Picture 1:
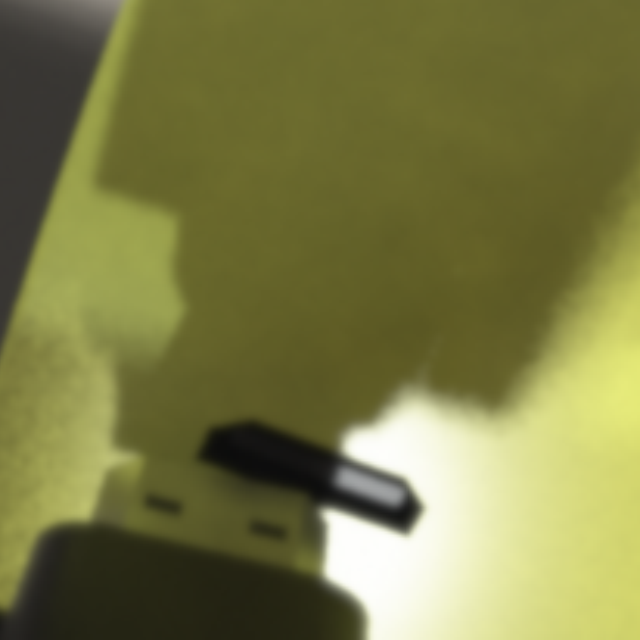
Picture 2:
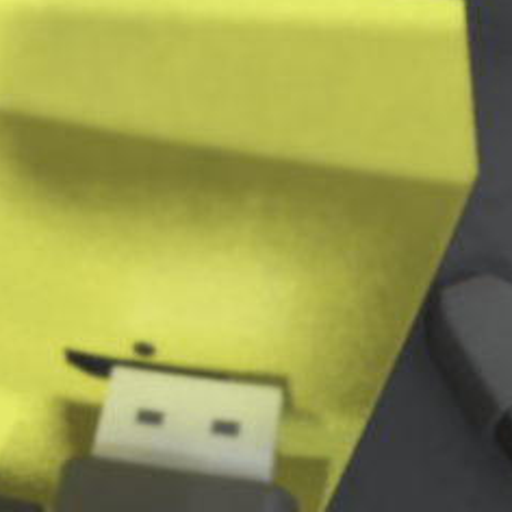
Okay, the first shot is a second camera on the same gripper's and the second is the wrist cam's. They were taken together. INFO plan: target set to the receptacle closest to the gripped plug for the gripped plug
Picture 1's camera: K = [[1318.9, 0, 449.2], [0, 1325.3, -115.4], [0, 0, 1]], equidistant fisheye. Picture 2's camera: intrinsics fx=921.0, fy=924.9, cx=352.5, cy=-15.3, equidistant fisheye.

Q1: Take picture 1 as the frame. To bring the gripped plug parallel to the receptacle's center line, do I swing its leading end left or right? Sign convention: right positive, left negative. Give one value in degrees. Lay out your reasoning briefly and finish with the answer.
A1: Leading end at [218, 500]
10 mm back along its center line: [195, 611]
If it were straight, that would be at [187, 612]
The difference has a component of 8.0 px right
At about 18.41 px/mm, that's 8.0 / 18.41 = 0.4 mm
Its tail end leans asin(0.4 / 10) = 2° that way, so its leading end points left
Final answer: 2
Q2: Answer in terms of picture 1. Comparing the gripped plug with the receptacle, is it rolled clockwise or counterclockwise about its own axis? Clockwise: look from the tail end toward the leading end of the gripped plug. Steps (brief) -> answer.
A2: Across its leading end, its midline runs from [106, 471] to [330, 526]
Matched to the receptacle, that would run from [109, 459] to [325, 537]
So it's rolled about 8° counterclockwise
Final answer: counterclockwise
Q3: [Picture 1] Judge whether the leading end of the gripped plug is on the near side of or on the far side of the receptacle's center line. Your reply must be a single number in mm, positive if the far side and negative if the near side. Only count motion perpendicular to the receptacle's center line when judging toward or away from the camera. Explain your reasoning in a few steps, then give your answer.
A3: Picture 1: leading end at [218, 500], receptacle at [316, 475]
Picture 2: leading end at [199, 388], receptacle at [144, 375]
Let g be the gap along the axis, d the offset away from picture 1's camera, and s the offset to the right in picture 1
s ≈ -5.4 mm
In picture 1 it looks 2.7 mm out along the axis: 0.64 g + 0.77 d + 0.04 s = 2.7
In picture 2 it looks 0.2 mm out along the axis: 0.9 g - 0.43 d + 0.11 s = 0.2
Solving: g = 1.9 mm, d = 2.2 mm
Final answer: 2.2
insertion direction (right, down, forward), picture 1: [0.03, -0.23, 0.97]
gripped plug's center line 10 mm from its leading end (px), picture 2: [178, 497]
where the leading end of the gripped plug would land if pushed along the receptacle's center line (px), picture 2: [202, 368]
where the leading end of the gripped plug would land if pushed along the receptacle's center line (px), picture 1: [223, 480]
